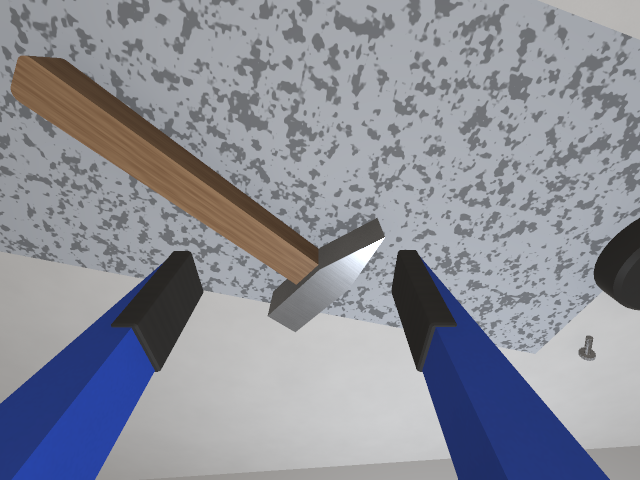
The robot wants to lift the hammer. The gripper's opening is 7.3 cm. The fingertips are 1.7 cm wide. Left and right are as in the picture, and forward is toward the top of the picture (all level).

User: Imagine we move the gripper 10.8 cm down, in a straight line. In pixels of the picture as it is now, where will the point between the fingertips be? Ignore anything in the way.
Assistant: [308, 178]

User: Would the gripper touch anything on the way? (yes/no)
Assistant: yes

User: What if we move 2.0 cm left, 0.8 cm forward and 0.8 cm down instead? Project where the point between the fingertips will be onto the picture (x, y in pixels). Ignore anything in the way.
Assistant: [243, 243]

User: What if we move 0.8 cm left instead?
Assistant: [274, 272]

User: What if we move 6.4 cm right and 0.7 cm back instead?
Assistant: [462, 287]

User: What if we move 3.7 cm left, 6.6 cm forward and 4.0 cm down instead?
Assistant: [198, 64]
